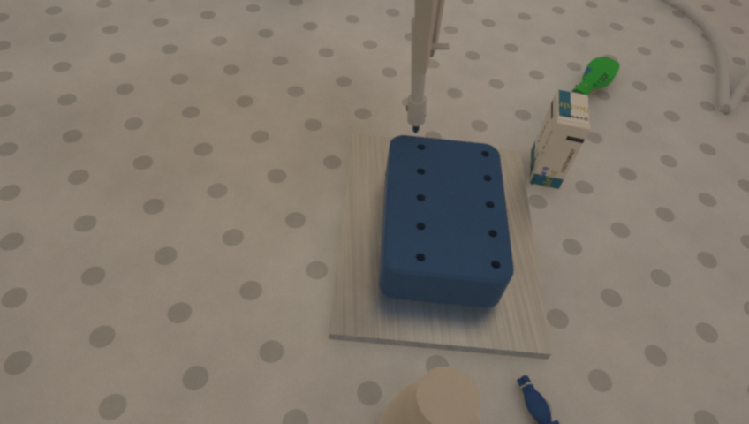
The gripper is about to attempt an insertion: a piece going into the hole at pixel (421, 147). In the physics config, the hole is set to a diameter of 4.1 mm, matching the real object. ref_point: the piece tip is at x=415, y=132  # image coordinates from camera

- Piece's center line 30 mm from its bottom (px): x=418, y=80
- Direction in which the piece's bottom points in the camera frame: [0.02, 0.66, 0.75]
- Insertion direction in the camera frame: [-0.09, 0.62, 0.78]
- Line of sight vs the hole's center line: 46°
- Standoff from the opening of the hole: 4.0 mm
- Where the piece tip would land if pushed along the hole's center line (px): x=414, y=138
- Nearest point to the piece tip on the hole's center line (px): x=422, y=141
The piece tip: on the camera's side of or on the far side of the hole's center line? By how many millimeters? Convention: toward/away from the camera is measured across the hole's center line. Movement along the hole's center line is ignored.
Far side, 5.4 mm
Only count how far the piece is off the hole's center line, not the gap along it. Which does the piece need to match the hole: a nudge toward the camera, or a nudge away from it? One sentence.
It needs a nudge toward the camera.
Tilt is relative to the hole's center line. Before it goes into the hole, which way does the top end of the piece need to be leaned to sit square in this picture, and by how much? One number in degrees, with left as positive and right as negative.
-6°
